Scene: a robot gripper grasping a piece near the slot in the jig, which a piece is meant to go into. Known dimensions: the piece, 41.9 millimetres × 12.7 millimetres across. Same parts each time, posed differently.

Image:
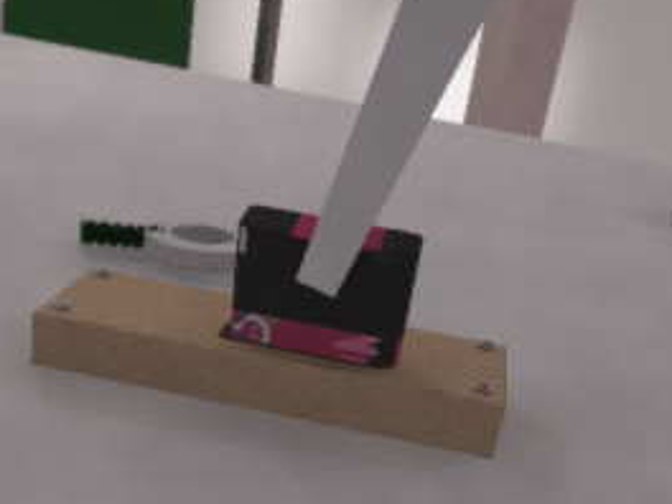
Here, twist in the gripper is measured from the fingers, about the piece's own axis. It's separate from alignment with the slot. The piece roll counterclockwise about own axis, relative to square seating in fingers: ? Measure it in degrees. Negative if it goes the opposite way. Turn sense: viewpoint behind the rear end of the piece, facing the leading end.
0

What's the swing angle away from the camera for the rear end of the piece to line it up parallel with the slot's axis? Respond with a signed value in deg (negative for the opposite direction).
11

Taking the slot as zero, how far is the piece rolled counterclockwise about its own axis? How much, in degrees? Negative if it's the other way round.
0

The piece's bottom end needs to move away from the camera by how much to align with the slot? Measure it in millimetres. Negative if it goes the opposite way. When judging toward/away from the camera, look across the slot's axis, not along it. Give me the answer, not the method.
0.8

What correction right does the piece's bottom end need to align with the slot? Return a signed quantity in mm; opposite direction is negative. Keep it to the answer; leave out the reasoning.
-2.6

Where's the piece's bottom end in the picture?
x=315, y=341

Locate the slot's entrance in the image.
x=304, y=344

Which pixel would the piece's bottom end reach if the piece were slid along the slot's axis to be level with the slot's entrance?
x=314, y=347

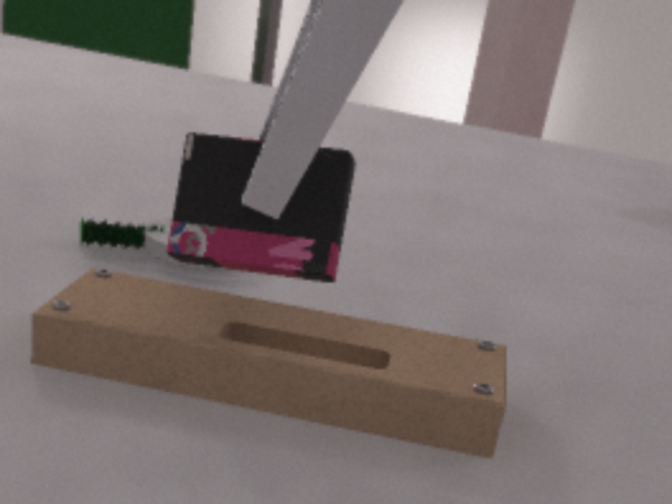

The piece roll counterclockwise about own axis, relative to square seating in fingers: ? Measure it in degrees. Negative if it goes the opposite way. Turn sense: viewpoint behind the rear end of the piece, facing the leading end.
-14

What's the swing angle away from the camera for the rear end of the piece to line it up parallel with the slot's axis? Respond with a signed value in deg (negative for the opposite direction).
-25

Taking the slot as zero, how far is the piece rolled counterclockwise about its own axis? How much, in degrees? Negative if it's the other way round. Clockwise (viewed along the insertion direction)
-3

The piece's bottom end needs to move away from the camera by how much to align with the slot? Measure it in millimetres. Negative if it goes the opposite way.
-7.8

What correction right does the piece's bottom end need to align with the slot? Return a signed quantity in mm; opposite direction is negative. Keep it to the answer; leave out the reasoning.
15.9

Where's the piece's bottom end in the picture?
x=250, y=268

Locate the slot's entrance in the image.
x=304, y=344

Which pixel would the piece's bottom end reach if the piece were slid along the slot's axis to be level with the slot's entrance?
x=243, y=325

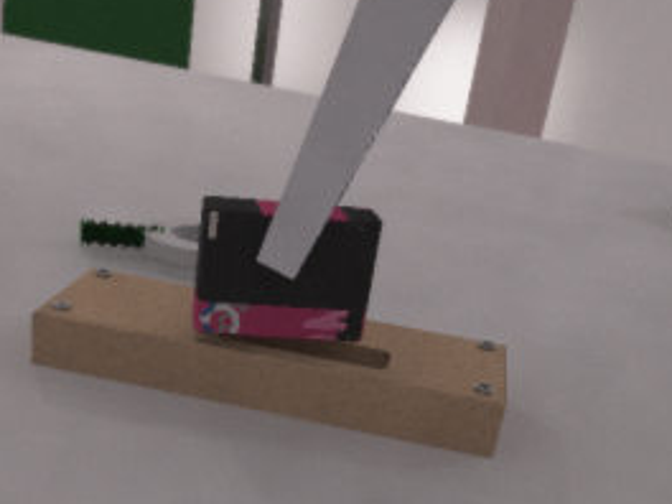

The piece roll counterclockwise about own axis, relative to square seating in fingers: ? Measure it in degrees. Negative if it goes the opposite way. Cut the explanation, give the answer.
21

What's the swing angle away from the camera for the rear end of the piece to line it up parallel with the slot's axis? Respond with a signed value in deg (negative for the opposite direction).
0

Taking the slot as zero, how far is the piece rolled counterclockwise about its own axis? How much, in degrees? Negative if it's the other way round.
21

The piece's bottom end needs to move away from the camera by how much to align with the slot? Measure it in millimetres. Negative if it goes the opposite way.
-0.4

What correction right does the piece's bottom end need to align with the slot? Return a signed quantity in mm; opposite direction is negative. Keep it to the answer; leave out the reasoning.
7.5

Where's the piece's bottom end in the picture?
x=276, y=328

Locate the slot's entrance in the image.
x=304, y=344

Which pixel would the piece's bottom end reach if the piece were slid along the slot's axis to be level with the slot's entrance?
x=274, y=339
